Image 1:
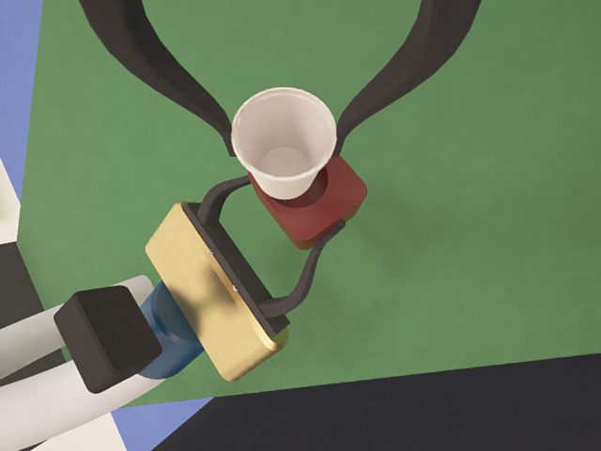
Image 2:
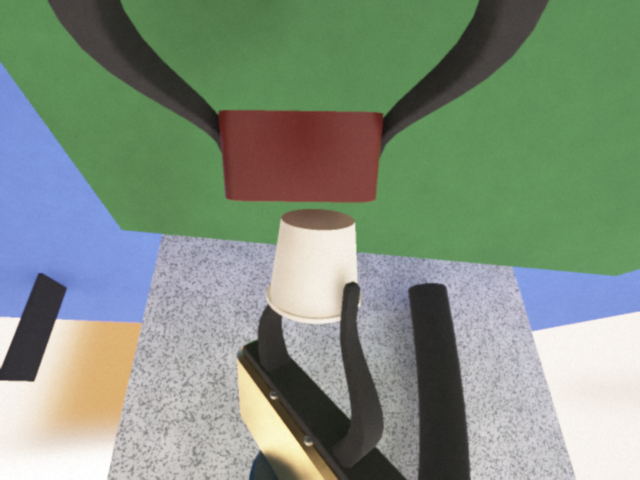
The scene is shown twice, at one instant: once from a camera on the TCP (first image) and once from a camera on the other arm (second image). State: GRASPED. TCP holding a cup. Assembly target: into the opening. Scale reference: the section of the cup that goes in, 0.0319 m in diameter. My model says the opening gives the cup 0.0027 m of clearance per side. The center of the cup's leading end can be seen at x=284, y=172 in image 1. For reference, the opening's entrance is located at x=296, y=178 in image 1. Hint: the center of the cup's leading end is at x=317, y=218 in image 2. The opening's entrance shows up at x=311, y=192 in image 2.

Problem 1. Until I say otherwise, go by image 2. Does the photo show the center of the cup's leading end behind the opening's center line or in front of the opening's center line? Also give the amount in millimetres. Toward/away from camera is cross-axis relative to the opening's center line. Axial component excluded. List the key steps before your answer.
Image 2: leading end at x=317, y=218, opening at x=311, y=192
Image 1: leading end at x=284, y=172, opening at x=296, y=178
Let g be the gap along the axis, d the offset away from image 2's camera, and s the offset to the right in image 2
s ≈ 3.0 mm
In image 2 it looks 11.2 mm out along the axis: 0.99 g - 0.16 d = 11.2
In image 1 it looks -6.3 mm across the axis (right is positive): 0.81 d - 0.58 s = -6.3
Solving: g = 10.4 mm, d = -5.6 mm
So: 5.6 mm in front
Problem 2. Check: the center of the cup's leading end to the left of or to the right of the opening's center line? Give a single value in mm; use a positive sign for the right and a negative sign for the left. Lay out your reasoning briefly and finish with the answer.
Leading end at x=317, y=218, opening at x=311, y=192
Gap along the axis ≈ 10.4 mm
Pushed straight in, it lands at x=318, y=194
Its miss has a component of 6.9 px to the right
Scale that way ≈ 2.31 px/mm
Offset = 6.9 / 2.31 = 3.0 mm
So: 3.0
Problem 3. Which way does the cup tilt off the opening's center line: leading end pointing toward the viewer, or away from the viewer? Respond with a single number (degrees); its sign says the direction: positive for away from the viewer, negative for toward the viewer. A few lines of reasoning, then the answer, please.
Leading end at x=317, y=218
30 mm back along its center line: x=314, y=279
If it were straight, that would be at x=316, y=280
The difference has a component of 1.2 px away from the viewer
At about 0.93 px/mm, that's 1.2 / 0.93 = 1.3 mm
Its tail end leans asin(1.3 / 30) = 2° that way, so its leading end points toward the viewer
So: -2
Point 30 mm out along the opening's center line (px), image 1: x=295, y=152
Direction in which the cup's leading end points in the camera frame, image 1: [-0.01, 0.25, 0.97]
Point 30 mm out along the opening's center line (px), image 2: x=310, y=255
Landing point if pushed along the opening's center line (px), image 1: x=286, y=180
